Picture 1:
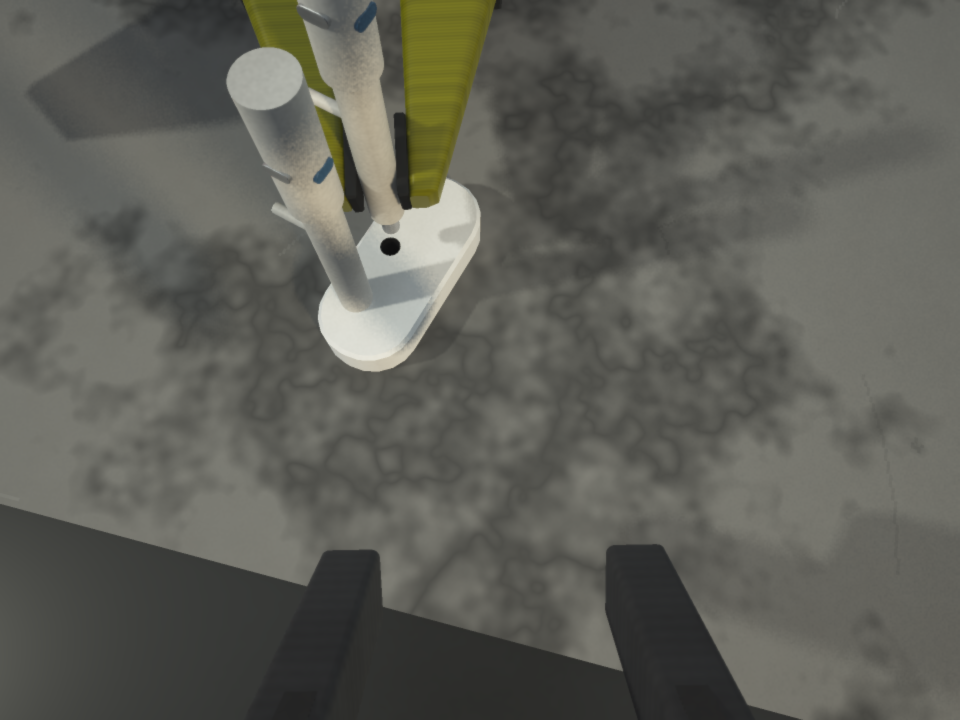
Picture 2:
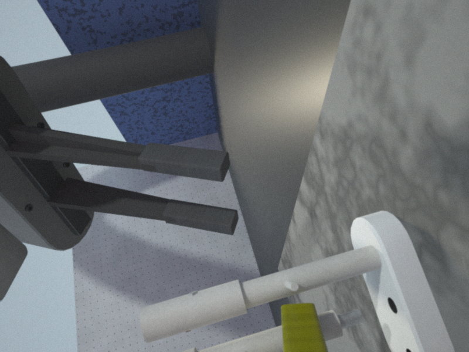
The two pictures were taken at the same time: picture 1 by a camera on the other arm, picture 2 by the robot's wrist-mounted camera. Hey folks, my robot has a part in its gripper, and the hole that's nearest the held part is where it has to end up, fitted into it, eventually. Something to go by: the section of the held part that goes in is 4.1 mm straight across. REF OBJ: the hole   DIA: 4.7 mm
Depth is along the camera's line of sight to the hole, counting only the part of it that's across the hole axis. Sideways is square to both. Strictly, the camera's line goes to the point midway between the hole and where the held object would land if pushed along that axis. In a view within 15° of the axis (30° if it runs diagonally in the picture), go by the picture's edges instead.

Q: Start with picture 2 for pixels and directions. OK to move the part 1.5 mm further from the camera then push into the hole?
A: Not yet. That move goes the wrong way. Shift the part 1.5 mm nearer to the camera. Then push it straight in.
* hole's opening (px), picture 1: (390, 246)
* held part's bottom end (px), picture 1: (391, 226)
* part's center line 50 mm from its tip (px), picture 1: (354, 77)
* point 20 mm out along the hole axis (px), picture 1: (379, 204)
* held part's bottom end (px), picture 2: (360, 315)
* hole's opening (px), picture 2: (392, 305)
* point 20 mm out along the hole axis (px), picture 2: (333, 323)
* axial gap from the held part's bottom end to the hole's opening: 10.5 mm
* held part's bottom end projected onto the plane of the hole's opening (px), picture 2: (390, 306)
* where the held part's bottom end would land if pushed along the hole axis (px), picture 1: (396, 247)
